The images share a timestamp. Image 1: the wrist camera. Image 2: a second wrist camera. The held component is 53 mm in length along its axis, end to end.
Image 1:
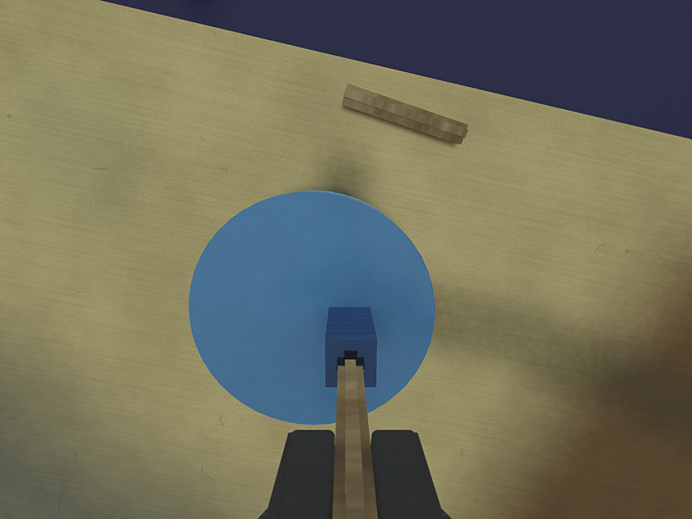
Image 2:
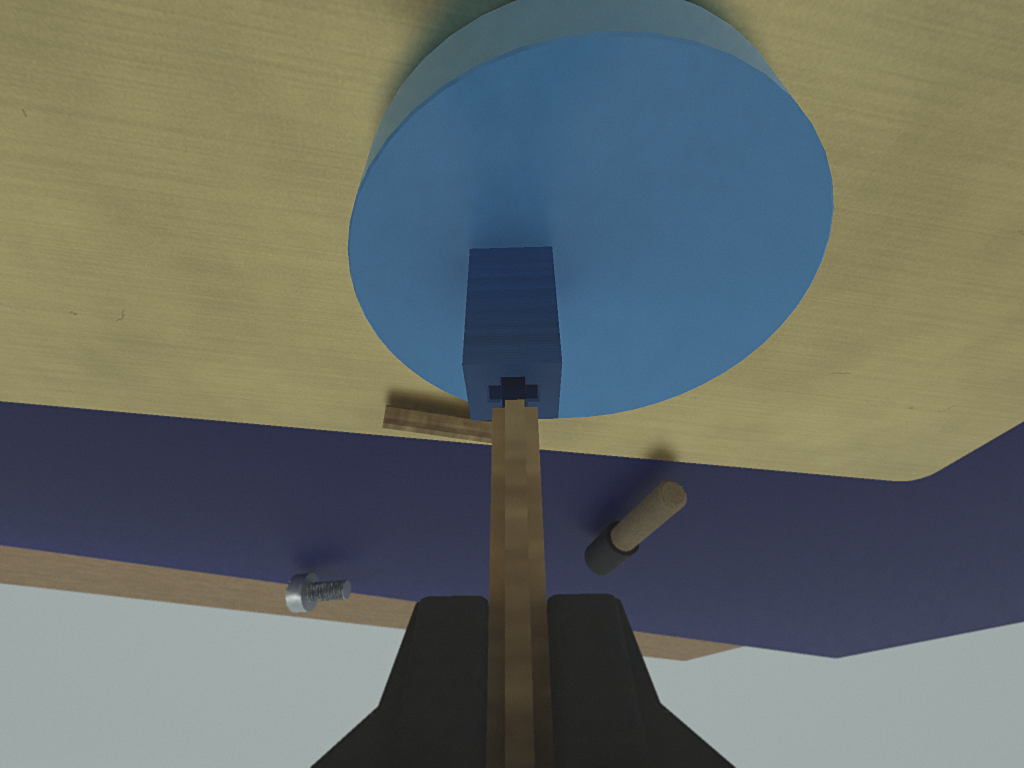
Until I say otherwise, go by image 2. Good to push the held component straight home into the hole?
Yes. It's lined up and straight, so push it straight in.
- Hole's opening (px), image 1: (350, 364)
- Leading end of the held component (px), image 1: (350, 370)
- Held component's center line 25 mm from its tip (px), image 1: (351, 422)
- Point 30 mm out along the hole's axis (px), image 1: (353, 424)
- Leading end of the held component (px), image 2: (515, 412)
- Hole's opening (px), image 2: (513, 393)
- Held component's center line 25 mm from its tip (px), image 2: (517, 551)
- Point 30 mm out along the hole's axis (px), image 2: (515, 556)
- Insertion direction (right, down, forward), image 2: [-0.01, -0.79, 0.61]
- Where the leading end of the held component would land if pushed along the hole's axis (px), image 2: (514, 393)
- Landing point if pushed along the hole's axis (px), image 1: (350, 364)
